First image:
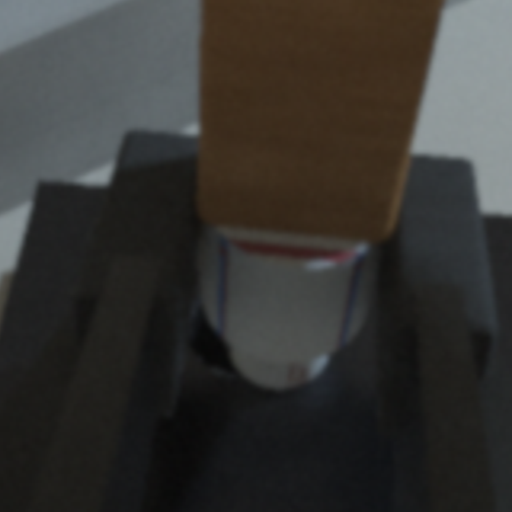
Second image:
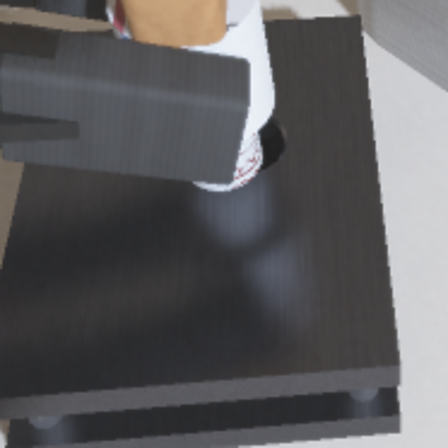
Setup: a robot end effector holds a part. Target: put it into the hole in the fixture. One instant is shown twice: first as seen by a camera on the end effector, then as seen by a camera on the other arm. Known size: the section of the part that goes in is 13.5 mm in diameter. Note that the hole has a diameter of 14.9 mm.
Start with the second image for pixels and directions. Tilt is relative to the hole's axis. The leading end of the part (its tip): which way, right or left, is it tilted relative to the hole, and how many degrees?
Right, 1.5°
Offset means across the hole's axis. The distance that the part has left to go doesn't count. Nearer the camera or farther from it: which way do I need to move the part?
Farther from it.
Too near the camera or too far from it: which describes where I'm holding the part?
Too near the camera.
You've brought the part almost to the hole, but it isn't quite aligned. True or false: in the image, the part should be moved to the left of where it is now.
False
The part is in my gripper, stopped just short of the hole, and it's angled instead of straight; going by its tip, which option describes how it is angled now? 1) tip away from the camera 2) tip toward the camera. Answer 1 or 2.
1
